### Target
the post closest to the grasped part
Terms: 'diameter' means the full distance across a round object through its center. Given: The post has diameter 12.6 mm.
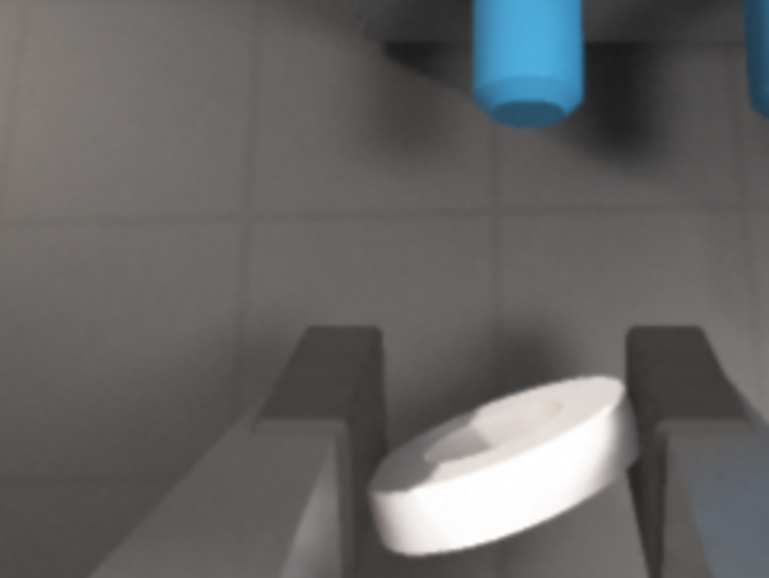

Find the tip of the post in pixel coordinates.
[528, 114]
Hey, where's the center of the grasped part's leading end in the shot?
[493, 430]
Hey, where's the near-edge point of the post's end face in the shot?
[528, 99]
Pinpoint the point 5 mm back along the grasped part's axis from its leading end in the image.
[509, 474]
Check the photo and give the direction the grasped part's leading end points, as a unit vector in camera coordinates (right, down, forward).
[-0.34, -0.94, -0.01]
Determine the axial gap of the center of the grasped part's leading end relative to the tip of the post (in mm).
35.0 mm
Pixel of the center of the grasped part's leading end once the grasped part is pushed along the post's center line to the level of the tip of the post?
[495, 122]
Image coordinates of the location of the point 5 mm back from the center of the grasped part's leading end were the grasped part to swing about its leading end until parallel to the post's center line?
[493, 479]
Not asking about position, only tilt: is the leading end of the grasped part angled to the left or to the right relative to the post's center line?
Left
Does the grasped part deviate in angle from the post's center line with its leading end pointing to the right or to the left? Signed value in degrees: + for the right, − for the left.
-20
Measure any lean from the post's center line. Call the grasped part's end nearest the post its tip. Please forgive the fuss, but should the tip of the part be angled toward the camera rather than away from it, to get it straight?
No
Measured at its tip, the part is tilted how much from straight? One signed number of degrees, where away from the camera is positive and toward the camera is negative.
-17°
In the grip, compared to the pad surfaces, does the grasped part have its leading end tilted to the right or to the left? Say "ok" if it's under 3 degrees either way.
Left
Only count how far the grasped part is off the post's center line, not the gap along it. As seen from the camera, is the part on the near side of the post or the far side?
far
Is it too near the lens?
No
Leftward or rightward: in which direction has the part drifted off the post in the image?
Leftward
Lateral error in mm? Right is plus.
-3.7 mm
